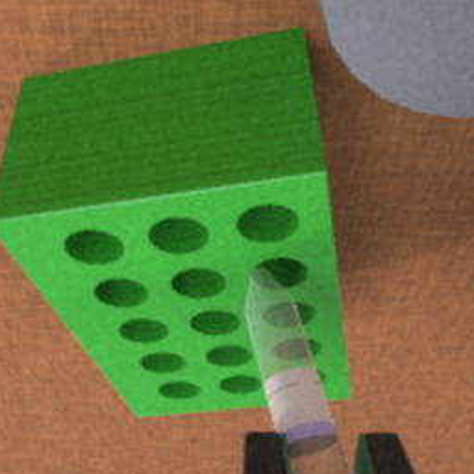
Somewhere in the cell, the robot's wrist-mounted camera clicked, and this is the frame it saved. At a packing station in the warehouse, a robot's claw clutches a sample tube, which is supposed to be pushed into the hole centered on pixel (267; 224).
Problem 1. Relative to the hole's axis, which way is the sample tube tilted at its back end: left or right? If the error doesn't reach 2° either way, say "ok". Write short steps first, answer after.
Tip at (258, 270)
30 mm back along its center line: (292, 386)
If it were straight, that would be at (266, 388)
The difference has a component of 26.6 px right
At about 4.74 px/mm, that's 26.6 / 4.74 = 5.6 mm
Its back end leans asin(5.6 / 30) = 11° that way, so its tip points left
So: right
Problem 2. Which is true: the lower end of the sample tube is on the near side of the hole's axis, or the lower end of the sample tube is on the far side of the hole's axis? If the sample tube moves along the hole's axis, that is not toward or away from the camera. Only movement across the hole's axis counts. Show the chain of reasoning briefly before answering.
Tip at (258, 270), hole at (267, 224)
Gap along the axis ≈ 2.1 mm
Pushed straight in, it lands at (257, 263)
Its miss has a component of 38.0 px to the far side
Scale that way ≈ 2.53 px/mm
Offset = 38.0 / 2.53 = 15.0 mm
So: far side
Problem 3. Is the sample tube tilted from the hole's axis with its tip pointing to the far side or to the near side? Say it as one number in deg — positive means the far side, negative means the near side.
-2
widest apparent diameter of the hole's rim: 63 px
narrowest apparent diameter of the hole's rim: 39 px
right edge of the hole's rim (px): (299, 221)
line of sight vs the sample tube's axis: 58°
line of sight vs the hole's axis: 52°
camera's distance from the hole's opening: 14.8 cm
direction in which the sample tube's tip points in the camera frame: [-0.19, -0.77, 0.61]
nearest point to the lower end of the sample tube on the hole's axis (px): (268, 231)
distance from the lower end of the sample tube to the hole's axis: 15.3 mm
